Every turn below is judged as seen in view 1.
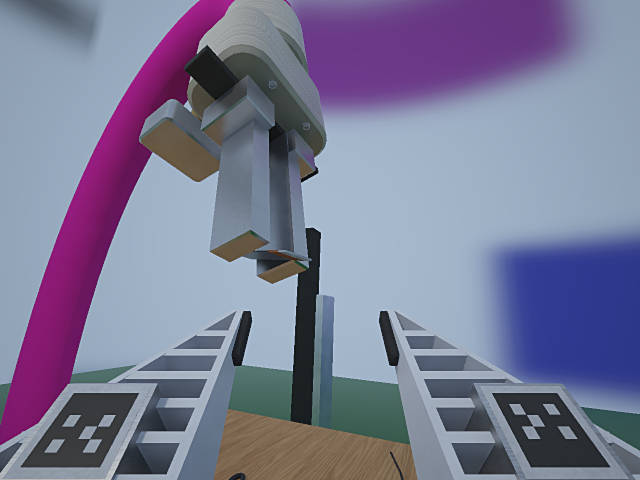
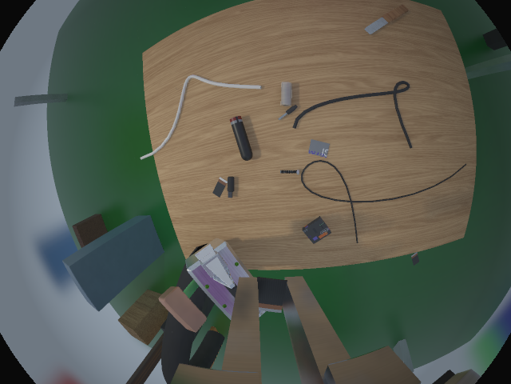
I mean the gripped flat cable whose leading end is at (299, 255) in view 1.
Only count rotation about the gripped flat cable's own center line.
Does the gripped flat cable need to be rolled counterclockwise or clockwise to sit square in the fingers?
clockwise
